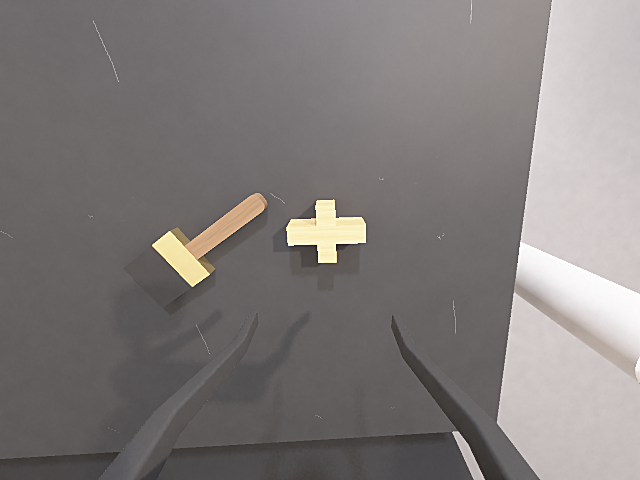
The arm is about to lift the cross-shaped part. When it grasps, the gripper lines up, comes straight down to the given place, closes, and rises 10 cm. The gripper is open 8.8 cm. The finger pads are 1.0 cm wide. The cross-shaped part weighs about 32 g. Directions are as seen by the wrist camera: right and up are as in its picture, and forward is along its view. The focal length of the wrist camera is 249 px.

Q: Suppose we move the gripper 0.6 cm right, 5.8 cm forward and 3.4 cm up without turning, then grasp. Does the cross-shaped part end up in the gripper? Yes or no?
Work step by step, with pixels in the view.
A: Open fingertips: [280, 259] and [379, 261]
Their height above the table: 3.6 cm
Way in: clear.
Between the pads: nothing. They close 0.6 cm short of it.
Answer: No
